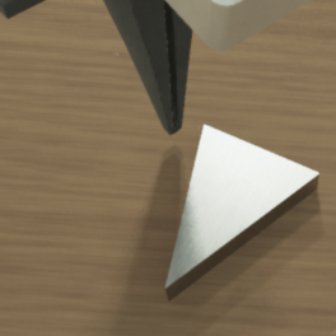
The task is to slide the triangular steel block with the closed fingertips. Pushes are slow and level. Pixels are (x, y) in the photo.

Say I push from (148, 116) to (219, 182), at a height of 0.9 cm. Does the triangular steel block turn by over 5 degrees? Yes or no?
Yes
